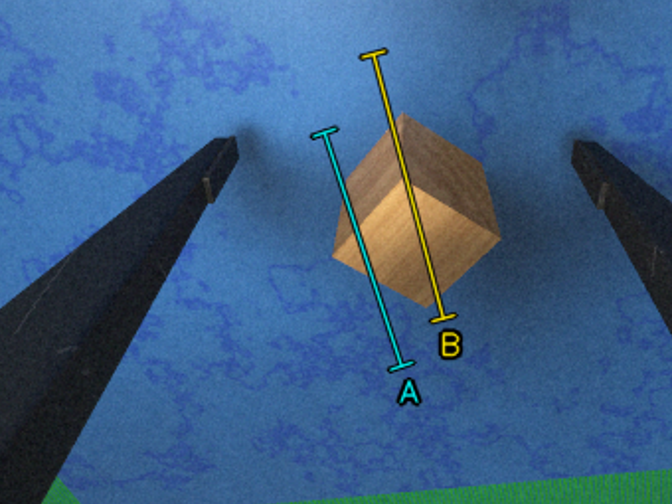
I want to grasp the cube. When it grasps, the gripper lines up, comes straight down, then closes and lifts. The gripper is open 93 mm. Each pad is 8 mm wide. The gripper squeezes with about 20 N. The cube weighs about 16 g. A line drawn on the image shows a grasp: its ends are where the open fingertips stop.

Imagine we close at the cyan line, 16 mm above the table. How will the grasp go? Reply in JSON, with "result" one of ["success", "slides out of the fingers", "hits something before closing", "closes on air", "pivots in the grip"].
{"result": "slides out of the fingers"}
